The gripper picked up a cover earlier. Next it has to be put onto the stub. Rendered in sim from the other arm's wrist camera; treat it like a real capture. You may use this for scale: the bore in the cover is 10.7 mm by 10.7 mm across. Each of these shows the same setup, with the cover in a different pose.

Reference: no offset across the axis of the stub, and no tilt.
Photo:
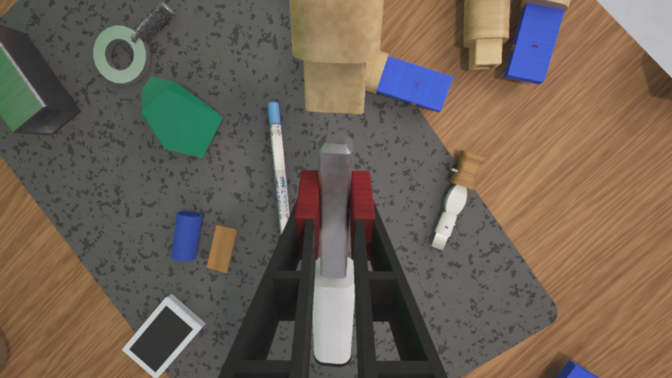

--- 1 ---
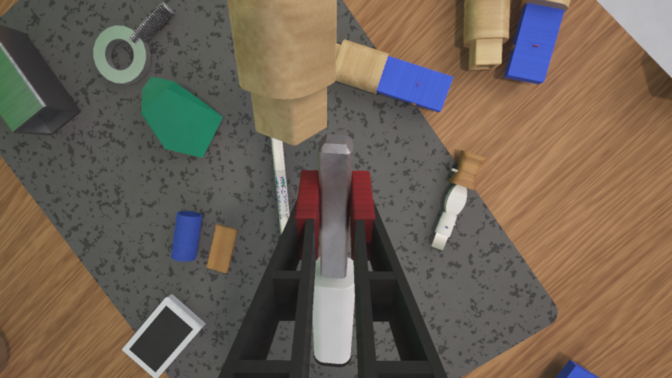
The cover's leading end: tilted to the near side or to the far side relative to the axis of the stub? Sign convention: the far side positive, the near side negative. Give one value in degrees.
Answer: 0
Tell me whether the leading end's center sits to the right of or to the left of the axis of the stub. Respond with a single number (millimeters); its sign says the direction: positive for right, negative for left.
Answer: -13
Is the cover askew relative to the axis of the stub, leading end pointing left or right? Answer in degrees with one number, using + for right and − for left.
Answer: 0
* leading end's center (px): (292, 129)
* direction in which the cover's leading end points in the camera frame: [-0.02, 0.81, 0.59]
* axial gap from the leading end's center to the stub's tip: 3 mm

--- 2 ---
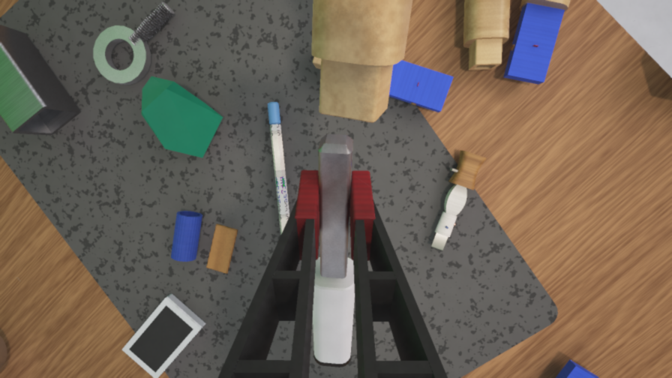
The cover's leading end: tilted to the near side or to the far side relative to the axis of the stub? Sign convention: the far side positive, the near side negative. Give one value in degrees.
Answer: -7
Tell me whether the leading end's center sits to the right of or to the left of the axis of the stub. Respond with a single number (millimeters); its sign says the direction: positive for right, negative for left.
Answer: +5
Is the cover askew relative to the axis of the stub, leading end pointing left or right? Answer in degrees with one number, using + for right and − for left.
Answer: -3
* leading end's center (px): (354, 110)
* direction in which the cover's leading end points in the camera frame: [-0.07, 0.87, 0.49]
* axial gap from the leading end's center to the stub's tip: 10 mm

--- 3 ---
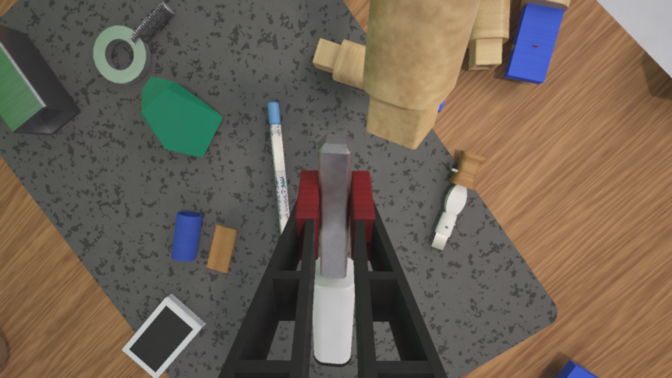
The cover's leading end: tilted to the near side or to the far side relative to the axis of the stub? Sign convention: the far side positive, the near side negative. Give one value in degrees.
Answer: +9
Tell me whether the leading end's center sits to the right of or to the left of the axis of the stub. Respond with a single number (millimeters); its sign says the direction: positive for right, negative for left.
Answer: +18
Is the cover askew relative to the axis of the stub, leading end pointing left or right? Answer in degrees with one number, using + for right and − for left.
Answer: -2
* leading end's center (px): (400, 127)
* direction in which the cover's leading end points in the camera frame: [-0.04, 0.70, 0.71]
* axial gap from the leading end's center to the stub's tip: 4 mm

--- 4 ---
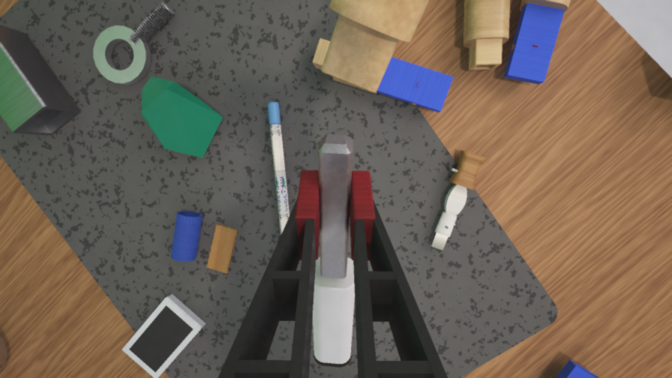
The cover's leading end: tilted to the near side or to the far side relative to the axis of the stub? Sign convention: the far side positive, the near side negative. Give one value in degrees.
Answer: -4
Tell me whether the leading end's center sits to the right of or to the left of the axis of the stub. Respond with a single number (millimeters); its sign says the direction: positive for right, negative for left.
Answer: +3
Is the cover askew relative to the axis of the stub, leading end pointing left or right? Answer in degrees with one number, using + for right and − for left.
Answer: -20
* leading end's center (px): (349, 75)
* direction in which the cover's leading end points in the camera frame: [-0.35, 0.79, 0.50]
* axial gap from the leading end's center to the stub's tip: 18 mm

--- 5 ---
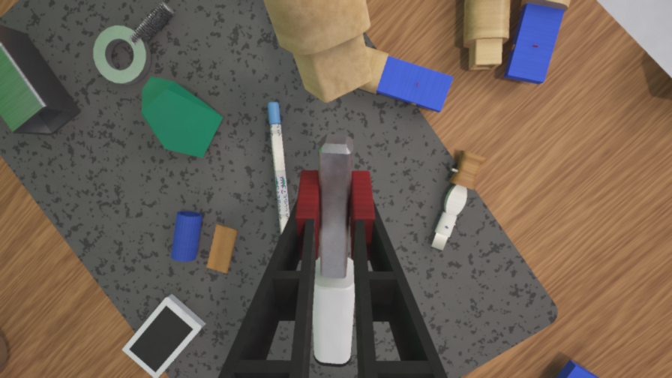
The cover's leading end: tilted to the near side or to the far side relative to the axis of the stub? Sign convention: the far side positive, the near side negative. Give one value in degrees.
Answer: +4
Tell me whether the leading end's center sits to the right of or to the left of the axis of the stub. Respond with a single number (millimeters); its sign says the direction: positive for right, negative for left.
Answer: 0
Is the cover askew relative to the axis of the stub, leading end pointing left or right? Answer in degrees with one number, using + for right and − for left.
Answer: +16
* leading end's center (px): (337, 84)
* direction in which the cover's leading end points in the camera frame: [0.26, 0.74, 0.62]
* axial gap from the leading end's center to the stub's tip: 14 mm

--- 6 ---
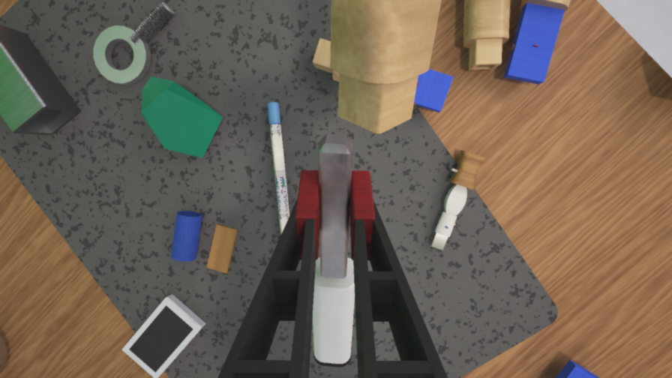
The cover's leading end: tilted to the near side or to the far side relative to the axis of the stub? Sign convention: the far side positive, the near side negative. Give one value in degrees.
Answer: 0
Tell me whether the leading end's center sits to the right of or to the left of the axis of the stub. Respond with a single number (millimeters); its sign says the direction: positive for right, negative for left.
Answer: +11
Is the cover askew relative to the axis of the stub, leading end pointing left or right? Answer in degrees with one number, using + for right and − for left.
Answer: -1
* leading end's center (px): (374, 117)
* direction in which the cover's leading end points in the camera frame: [-0.03, 0.80, 0.59]
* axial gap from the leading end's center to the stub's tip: 8 mm

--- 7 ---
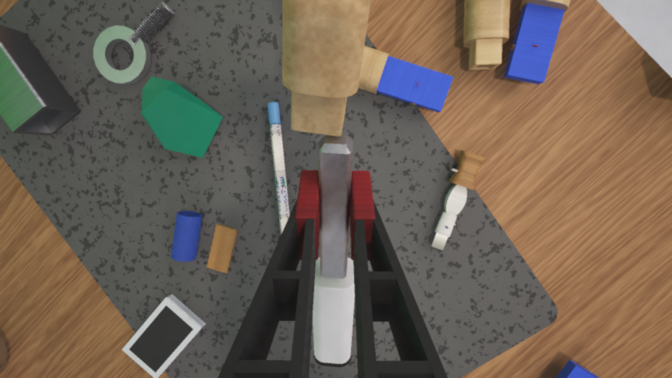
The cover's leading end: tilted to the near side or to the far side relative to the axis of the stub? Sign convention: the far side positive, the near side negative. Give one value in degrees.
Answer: +4
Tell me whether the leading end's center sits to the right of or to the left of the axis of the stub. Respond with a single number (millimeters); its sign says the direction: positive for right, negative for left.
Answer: -5
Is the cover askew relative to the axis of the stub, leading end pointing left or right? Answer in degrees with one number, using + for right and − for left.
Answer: -5
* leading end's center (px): (318, 121)
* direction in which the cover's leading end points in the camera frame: [-0.10, 0.76, 0.64]
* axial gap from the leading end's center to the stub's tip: 1 mm
